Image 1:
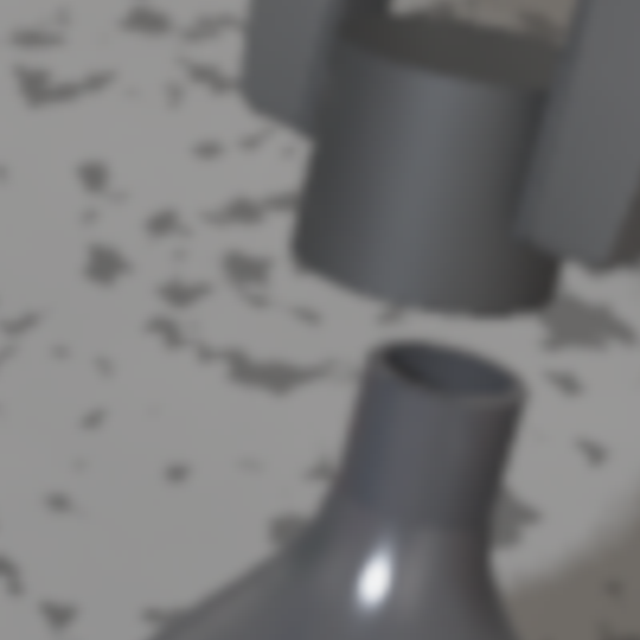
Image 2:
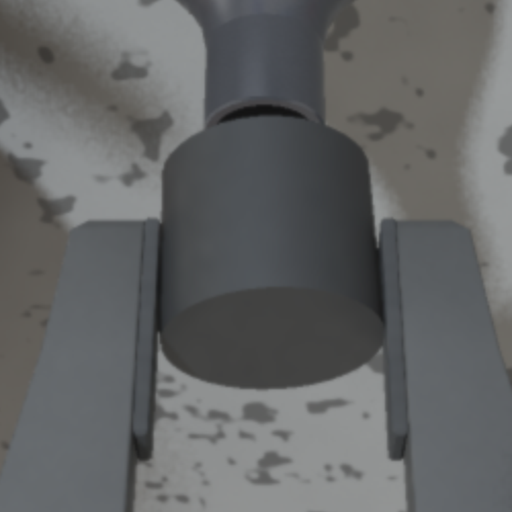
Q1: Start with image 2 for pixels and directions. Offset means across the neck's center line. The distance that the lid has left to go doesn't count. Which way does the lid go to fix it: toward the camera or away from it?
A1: Away from the camera, 5.4 mm.

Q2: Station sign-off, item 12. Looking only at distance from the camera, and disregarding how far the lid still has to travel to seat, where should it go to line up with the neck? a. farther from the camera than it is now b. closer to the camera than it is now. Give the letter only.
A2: a

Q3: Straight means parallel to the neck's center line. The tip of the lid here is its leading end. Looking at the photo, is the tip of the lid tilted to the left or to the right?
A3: To the left.

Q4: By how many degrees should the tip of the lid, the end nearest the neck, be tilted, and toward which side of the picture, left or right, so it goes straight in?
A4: 2.2° to the right
